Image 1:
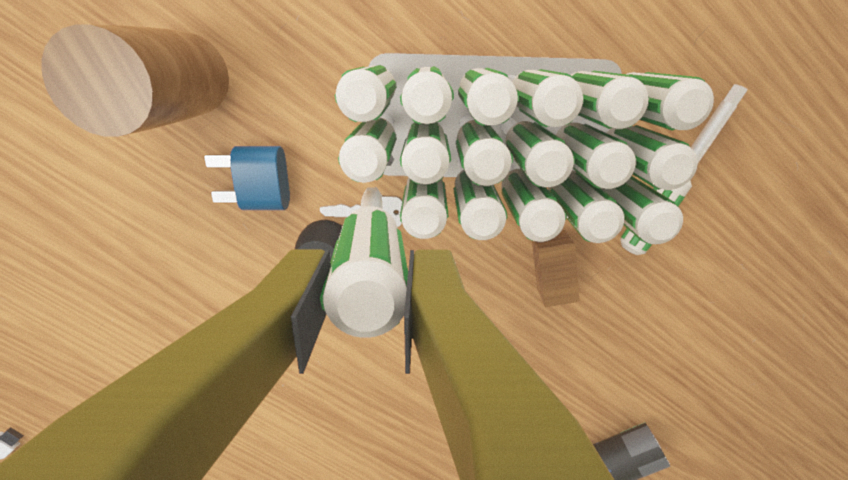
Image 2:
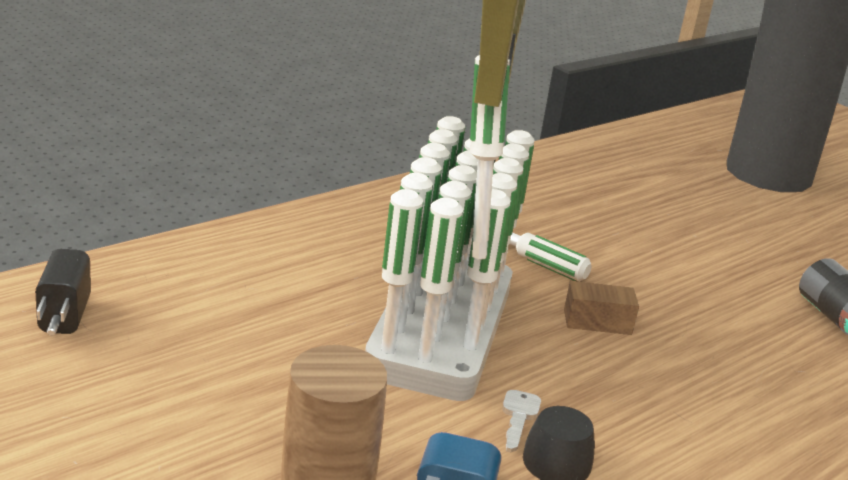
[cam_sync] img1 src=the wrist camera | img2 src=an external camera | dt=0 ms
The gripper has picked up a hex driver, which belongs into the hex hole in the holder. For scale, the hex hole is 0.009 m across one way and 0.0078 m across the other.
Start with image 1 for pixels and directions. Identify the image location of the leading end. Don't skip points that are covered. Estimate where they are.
[372, 195]

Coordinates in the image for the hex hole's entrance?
[387, 159]

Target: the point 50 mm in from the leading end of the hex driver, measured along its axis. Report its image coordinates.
[370, 226]

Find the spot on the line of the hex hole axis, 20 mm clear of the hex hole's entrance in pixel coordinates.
[383, 167]

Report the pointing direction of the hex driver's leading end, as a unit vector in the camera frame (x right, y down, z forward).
[-0.11, -0.28, 0.95]

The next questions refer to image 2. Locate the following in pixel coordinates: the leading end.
[479, 257]

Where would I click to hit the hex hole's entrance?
[462, 367]

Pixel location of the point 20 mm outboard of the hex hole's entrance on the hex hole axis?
[467, 338]

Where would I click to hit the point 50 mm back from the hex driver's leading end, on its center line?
[485, 168]

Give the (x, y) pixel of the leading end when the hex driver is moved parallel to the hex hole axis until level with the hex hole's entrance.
[461, 367]

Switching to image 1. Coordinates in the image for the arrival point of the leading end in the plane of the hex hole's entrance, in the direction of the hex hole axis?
[386, 158]

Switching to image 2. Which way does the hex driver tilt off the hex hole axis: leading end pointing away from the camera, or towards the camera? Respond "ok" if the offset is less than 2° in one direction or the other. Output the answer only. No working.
Towards

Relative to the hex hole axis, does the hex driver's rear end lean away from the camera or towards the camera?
Away

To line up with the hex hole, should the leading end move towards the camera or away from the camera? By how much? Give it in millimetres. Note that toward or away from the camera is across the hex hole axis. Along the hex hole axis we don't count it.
0 mm

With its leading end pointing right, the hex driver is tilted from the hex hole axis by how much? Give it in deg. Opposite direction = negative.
5

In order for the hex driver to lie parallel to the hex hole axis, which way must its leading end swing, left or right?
Left

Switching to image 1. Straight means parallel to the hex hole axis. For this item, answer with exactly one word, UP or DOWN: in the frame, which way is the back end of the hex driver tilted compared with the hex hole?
UP

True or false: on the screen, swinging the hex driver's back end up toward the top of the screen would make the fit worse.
True
